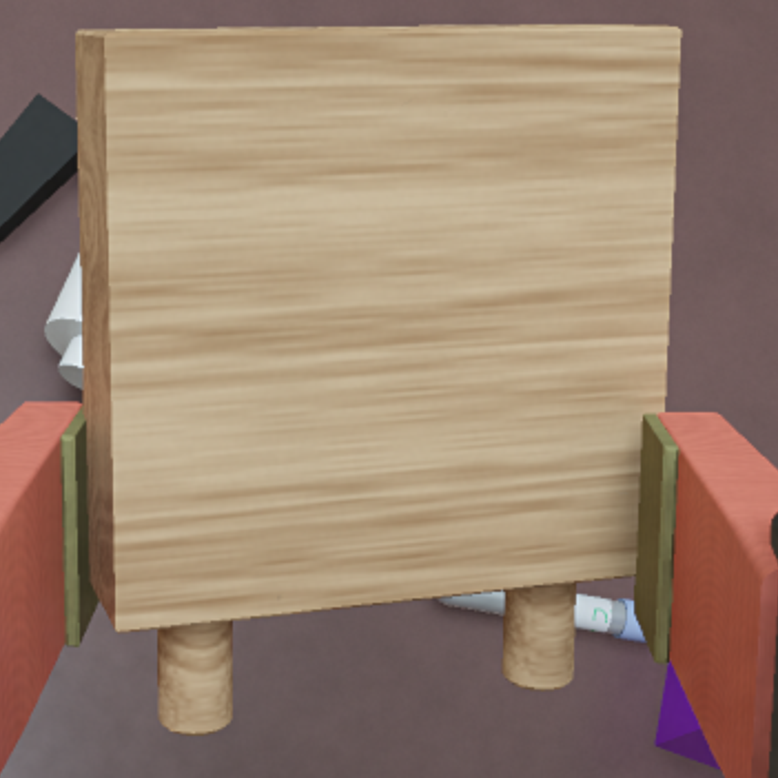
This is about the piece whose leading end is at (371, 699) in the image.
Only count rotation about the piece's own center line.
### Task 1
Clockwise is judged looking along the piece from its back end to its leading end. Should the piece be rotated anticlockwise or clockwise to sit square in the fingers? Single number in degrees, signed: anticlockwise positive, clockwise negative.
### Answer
-20

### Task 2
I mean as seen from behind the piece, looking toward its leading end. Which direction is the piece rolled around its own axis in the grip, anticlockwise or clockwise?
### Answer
anticlockwise

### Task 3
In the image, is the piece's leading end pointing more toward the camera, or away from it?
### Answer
away

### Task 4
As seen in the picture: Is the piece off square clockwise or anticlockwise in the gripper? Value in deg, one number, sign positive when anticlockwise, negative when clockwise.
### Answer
20
